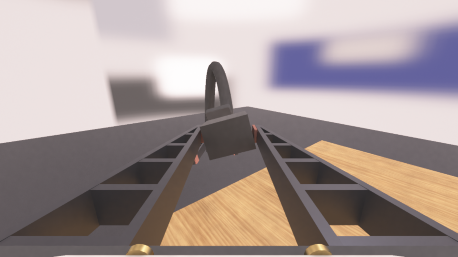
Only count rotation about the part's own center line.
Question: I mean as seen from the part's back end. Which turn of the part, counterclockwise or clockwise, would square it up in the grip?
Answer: clockwise
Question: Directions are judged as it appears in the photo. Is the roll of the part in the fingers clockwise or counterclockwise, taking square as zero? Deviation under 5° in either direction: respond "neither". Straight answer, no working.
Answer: counterclockwise
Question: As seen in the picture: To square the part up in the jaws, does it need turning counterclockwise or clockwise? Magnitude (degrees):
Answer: 15° clockwise
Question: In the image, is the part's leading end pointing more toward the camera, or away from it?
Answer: away
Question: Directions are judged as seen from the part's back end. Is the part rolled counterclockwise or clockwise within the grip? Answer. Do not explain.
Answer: counterclockwise
